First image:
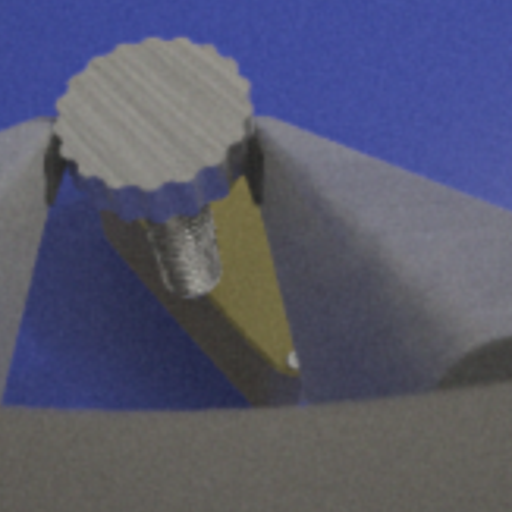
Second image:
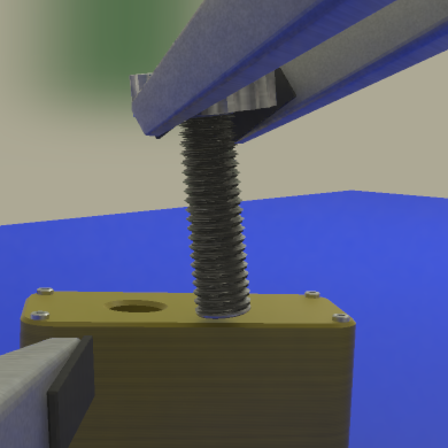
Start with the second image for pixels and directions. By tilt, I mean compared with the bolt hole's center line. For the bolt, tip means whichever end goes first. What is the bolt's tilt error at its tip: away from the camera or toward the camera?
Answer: The tip is off by 3° away from the camera.

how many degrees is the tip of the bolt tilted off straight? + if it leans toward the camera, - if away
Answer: -3°

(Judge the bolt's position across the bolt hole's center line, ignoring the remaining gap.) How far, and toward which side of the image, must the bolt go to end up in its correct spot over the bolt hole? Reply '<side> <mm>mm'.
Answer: left 25.1mm

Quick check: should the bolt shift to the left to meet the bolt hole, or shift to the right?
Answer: It should shift to the left.

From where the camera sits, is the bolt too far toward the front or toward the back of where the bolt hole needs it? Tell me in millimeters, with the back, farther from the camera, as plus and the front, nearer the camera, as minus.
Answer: -20.8 mm

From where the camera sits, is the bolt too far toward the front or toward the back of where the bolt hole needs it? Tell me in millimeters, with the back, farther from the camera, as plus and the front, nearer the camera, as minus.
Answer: -20.8 mm

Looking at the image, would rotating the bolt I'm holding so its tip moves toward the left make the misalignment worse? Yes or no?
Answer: No

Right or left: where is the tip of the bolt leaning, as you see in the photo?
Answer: right
